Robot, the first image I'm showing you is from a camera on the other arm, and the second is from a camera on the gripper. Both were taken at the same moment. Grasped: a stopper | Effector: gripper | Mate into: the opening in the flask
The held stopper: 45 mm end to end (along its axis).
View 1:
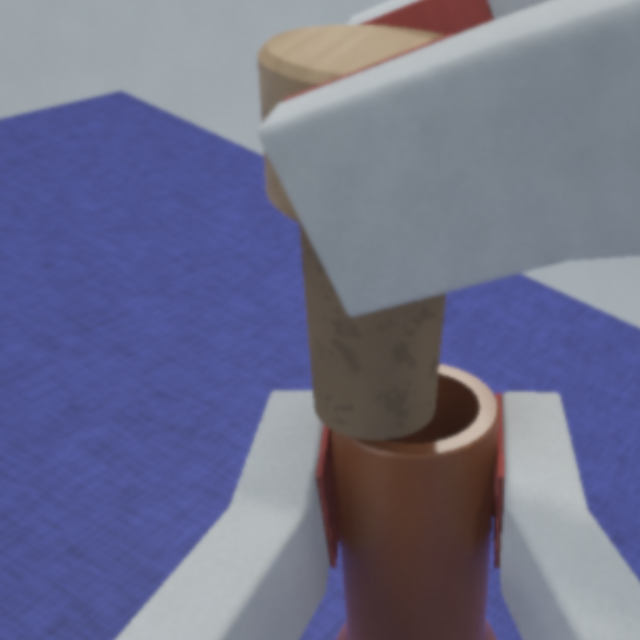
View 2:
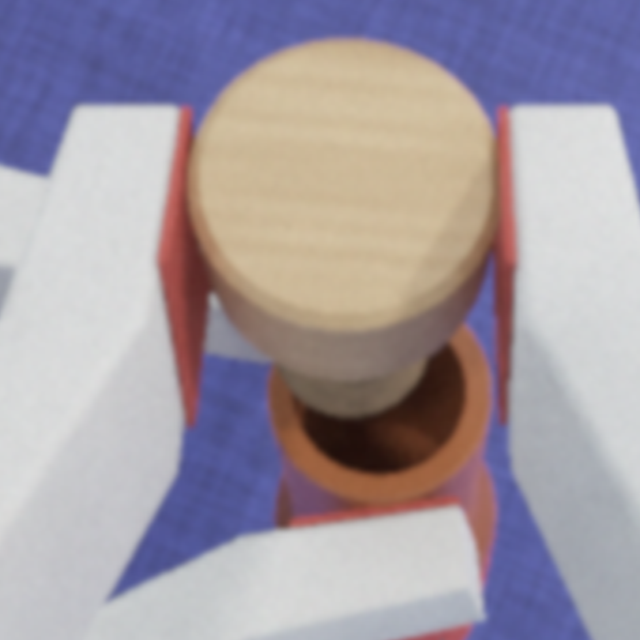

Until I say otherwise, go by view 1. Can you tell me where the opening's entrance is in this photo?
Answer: (415, 405)
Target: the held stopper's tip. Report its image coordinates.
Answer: (375, 405)
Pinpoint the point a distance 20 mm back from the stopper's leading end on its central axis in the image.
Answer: (376, 267)
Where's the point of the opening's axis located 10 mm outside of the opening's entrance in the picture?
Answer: (414, 342)
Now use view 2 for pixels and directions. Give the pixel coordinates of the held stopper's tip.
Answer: (350, 340)
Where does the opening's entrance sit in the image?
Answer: (379, 390)
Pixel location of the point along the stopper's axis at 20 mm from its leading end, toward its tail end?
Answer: (349, 277)
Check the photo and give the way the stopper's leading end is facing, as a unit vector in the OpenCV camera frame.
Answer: [-0.07, 0.34, 0.94]
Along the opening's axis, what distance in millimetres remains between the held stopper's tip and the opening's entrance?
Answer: 2 mm
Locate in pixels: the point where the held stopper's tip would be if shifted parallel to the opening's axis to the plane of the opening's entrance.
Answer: (351, 344)
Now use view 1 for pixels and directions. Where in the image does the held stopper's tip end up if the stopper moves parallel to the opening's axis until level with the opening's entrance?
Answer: (375, 414)
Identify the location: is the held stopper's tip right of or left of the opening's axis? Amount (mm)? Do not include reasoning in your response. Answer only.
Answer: 6 mm left
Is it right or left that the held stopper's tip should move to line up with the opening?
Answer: Right
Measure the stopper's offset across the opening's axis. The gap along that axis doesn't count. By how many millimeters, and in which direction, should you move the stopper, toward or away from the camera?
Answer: 2 mm away from the camera
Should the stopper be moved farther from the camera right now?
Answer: Yes
